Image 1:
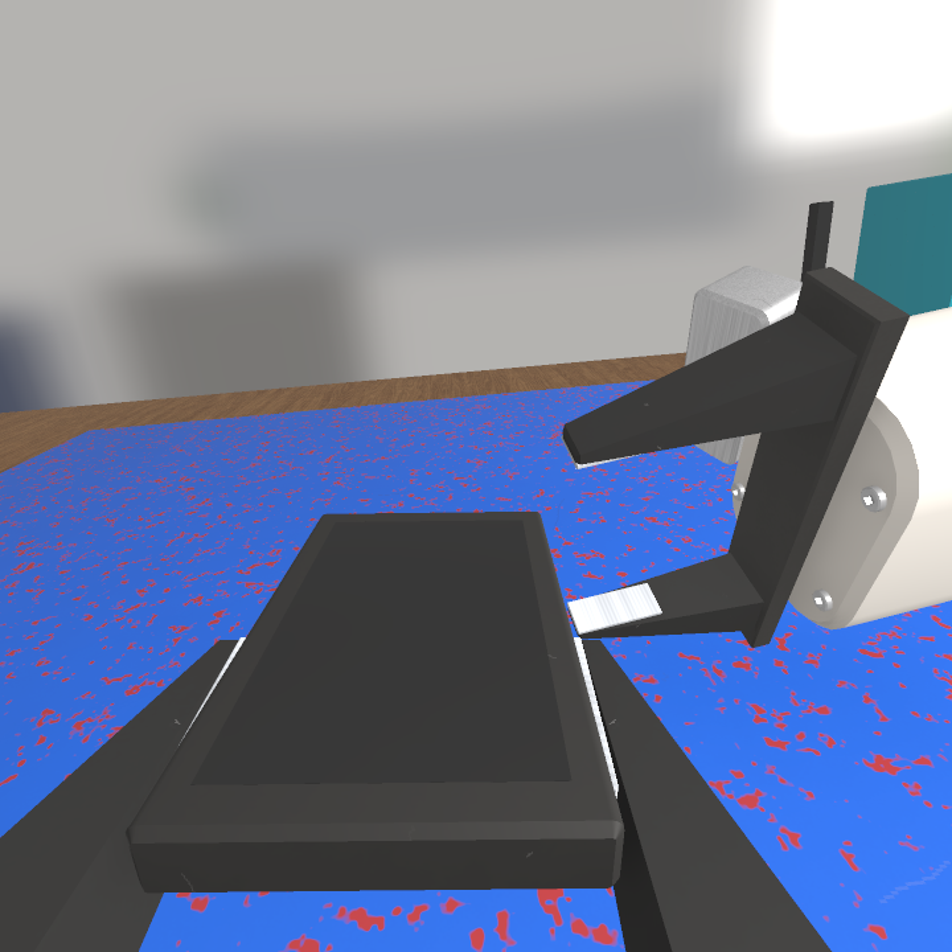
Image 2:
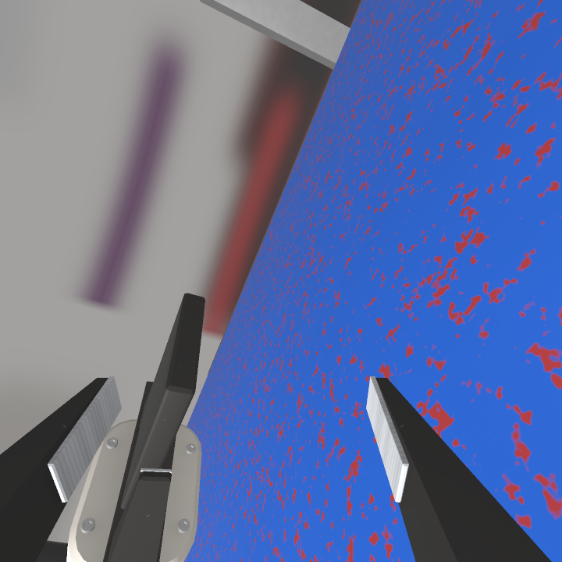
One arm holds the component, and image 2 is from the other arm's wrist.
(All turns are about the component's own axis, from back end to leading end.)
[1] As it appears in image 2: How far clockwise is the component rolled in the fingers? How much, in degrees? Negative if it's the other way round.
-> 0.7
